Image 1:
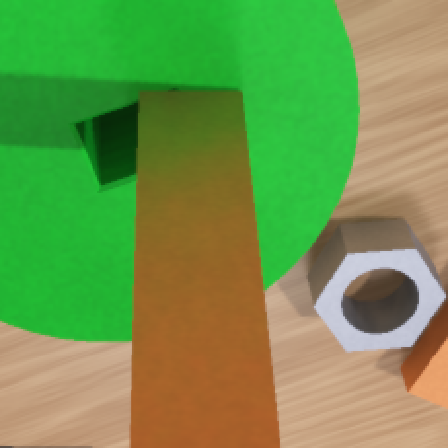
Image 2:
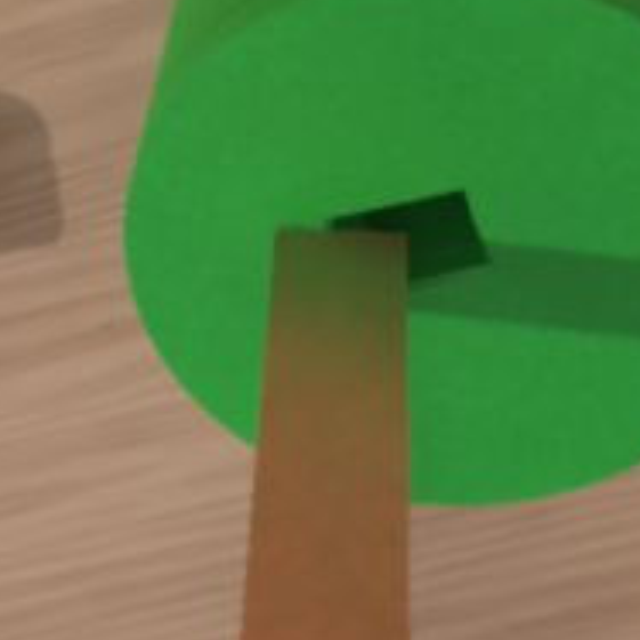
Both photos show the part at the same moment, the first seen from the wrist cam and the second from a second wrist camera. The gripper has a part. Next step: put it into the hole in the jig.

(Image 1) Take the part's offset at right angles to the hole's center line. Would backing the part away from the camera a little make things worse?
No
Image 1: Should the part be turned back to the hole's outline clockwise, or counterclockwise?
counterclockwise
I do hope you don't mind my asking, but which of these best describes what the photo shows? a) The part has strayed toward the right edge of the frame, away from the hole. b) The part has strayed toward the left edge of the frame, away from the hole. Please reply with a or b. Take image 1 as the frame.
a
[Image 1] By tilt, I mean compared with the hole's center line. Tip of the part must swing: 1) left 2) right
1
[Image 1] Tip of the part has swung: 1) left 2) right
2
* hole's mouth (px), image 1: [137, 141]
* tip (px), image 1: [190, 122]
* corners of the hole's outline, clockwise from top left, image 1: [74, 125], [175, 92], [198, 156], [100, 188]
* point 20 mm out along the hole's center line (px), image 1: [142, 249]
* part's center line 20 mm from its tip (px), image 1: [194, 232]
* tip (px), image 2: [340, 266]
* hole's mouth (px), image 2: [410, 245]
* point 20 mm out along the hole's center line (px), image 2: [401, 434]
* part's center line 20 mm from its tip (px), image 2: [332, 454]
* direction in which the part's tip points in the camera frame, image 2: [0.04, -0.48, 0.87]
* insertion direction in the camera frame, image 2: [0.07, -0.49, 0.87]
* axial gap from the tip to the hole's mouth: 0 mm
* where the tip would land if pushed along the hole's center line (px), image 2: [340, 263]
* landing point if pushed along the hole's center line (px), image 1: [190, 120]
